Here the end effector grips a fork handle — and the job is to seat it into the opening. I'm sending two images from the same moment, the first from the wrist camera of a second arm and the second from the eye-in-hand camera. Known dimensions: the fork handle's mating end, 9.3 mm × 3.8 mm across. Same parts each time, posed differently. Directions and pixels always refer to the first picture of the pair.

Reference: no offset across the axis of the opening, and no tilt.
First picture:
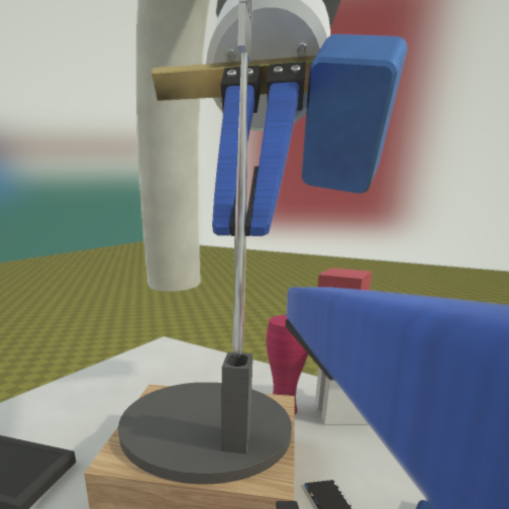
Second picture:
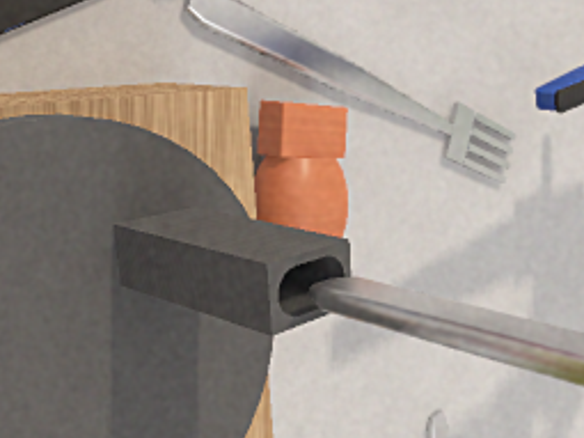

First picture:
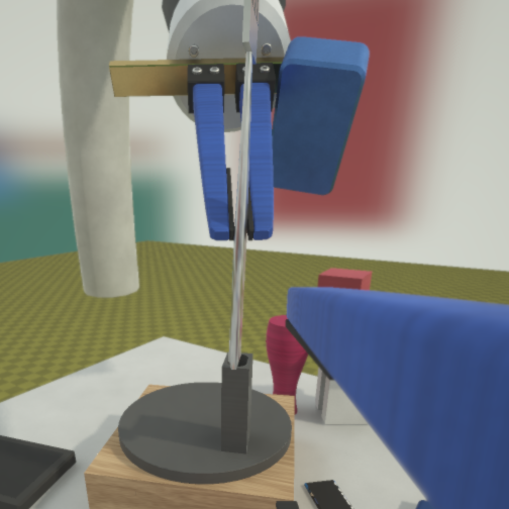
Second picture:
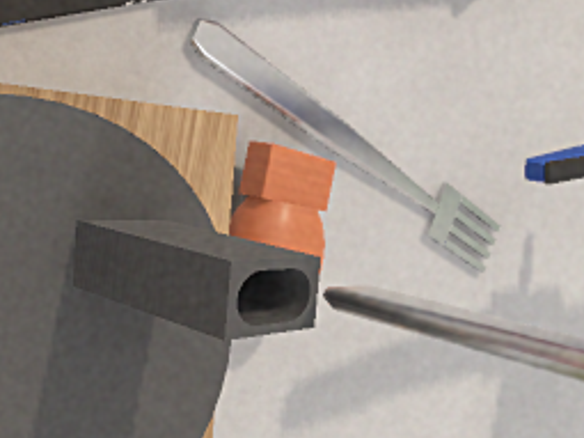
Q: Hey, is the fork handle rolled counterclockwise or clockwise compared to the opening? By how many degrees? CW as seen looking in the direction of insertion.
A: 1° clockwise

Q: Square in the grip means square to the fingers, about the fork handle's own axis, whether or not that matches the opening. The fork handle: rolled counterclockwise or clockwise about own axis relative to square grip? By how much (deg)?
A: 13° clockwise

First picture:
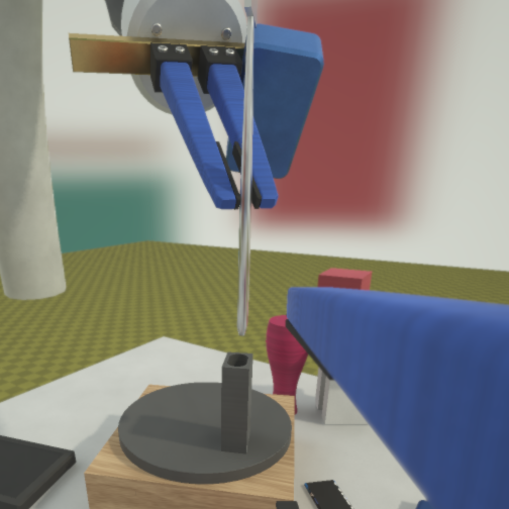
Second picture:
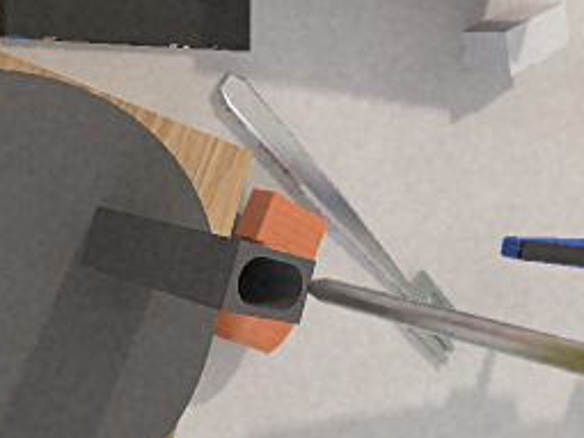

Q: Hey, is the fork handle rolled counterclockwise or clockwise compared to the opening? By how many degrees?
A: 0°

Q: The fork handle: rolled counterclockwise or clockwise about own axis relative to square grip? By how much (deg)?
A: 25° clockwise

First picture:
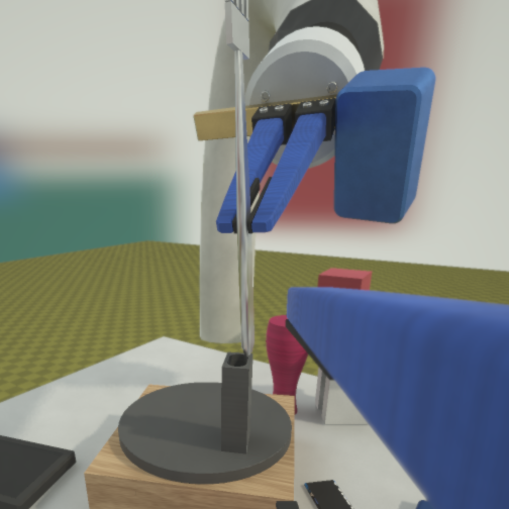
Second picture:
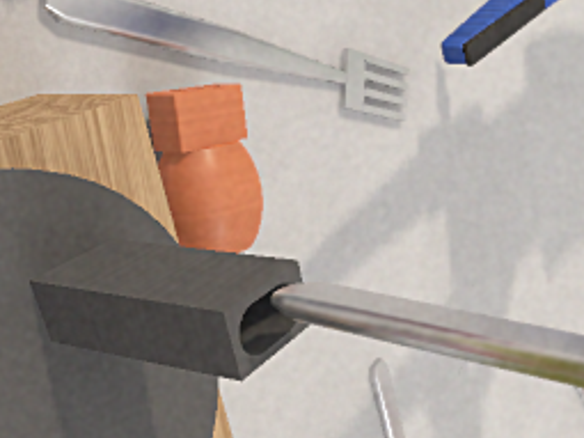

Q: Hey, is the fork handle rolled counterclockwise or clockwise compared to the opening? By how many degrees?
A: 10° clockwise

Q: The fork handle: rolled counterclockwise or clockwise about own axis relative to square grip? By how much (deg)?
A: 0°

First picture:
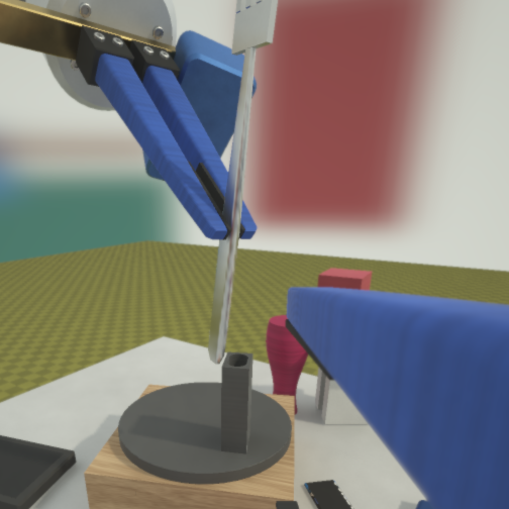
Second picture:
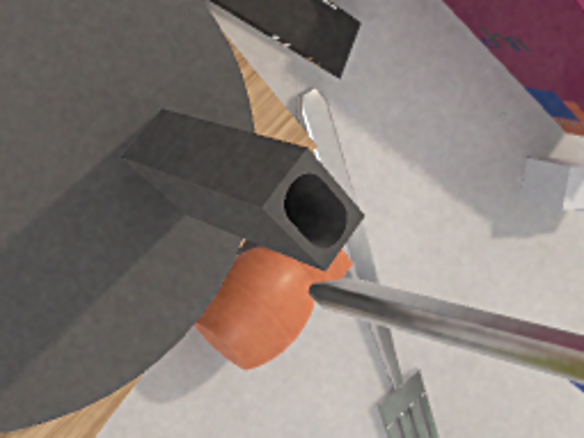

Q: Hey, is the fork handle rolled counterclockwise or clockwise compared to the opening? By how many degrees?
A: 40° counterclockwise

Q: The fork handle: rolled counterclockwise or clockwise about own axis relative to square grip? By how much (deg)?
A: 7° clockwise
